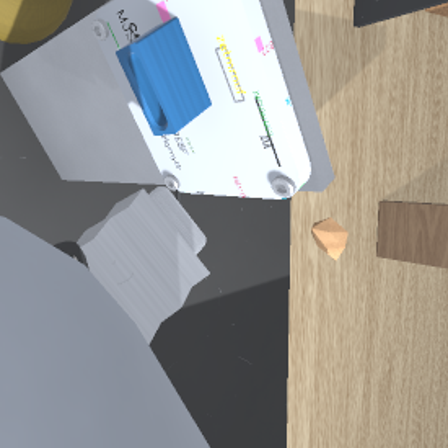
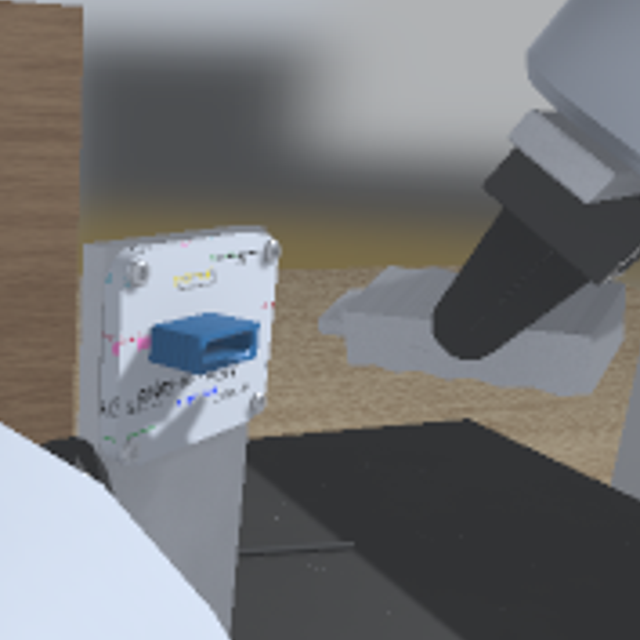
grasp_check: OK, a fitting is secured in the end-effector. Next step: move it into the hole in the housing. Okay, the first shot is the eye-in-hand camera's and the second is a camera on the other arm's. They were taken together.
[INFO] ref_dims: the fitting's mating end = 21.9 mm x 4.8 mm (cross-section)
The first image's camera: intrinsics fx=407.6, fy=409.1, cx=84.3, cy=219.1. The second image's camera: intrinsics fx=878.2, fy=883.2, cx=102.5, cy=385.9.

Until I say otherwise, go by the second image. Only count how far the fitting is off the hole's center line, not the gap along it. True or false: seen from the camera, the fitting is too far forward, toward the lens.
False

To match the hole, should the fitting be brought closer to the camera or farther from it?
Closer

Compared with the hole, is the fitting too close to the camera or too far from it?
Too far

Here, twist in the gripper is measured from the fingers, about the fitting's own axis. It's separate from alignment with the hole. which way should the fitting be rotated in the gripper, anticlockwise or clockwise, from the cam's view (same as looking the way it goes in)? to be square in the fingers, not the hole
clockwise

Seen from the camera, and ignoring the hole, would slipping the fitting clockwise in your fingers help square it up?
Yes

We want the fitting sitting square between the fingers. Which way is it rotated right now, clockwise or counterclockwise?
Right now it's rotated counterclockwise, by 19°.

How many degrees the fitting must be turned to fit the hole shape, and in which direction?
19° clockwise

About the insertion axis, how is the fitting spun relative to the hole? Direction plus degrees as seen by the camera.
CCW 19°

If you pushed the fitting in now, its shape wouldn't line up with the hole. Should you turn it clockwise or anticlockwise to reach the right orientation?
Turn it clockwise.

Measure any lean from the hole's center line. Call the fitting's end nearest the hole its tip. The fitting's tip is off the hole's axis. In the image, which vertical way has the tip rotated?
Down

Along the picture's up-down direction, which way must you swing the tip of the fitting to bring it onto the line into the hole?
Upward

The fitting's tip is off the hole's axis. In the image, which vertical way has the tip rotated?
Down

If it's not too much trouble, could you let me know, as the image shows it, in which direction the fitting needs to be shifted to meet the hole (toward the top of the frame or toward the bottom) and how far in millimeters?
Toward the bottom of the frame, 16.0 mm

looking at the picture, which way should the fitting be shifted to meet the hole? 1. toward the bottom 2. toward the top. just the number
1

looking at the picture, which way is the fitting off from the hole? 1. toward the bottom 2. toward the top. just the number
2
